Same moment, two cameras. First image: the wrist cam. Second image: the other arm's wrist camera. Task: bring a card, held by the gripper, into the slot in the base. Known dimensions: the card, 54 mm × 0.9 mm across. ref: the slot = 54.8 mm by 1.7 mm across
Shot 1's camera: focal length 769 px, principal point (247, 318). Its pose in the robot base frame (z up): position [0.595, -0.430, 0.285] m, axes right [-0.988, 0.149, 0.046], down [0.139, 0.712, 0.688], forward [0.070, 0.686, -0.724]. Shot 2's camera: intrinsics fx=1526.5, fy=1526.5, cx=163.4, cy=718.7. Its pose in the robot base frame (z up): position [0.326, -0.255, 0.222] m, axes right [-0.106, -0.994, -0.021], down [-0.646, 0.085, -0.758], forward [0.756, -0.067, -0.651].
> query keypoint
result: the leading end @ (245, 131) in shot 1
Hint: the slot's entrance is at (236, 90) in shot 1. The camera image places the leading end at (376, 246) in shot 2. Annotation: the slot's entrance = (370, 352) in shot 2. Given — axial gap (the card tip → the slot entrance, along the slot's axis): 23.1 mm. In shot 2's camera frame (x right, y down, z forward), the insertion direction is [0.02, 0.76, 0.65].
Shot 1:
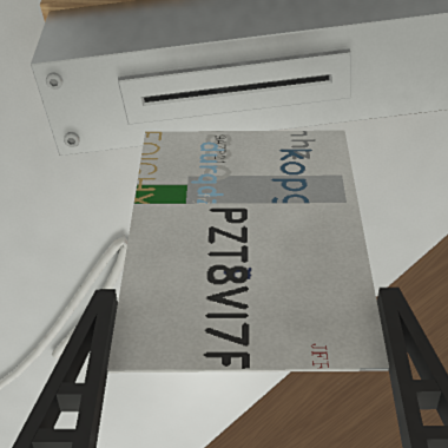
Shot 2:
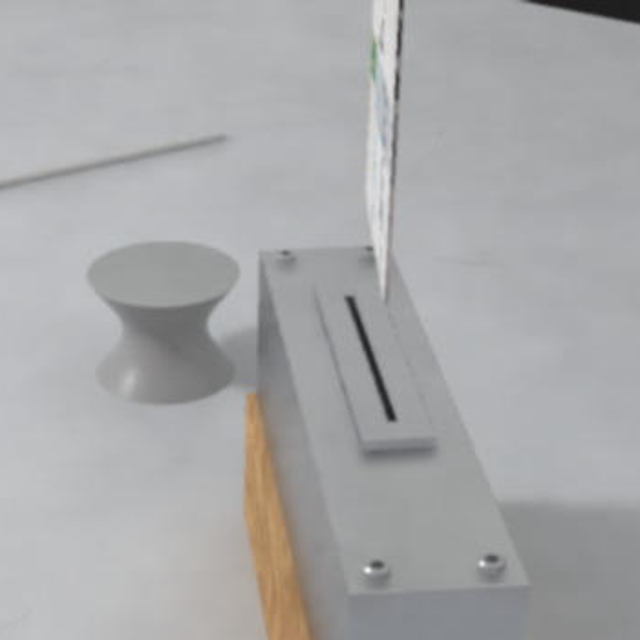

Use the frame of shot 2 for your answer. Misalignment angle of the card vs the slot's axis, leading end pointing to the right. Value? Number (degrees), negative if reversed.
1
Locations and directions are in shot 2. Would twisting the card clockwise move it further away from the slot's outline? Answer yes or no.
Yes
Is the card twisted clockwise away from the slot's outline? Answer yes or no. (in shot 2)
Yes
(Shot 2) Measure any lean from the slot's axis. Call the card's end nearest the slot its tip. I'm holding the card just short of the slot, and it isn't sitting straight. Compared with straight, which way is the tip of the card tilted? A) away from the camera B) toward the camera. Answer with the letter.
B
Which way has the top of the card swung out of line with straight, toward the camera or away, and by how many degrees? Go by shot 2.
Away from the camera, 2°
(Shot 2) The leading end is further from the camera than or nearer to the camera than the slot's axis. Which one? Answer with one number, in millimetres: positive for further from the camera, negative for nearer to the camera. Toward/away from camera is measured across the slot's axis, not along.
-2
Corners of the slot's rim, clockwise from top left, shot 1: (145, 98), (327, 76), (327, 81), (146, 103)
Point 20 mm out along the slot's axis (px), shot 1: (239, 124)
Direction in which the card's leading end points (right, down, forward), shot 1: [-0.01, -0.70, 0.71]
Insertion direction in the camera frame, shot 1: [-0.05, -0.69, 0.72]
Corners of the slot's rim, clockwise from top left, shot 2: (346, 295), (353, 294), (397, 417), (389, 418)
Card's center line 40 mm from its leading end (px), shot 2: (386, 25)
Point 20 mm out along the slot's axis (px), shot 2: (377, 258)
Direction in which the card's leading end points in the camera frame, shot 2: [0.04, 0.78, 0.62]
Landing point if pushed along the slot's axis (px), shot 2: (368, 355)
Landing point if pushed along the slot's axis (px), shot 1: (241, 91)
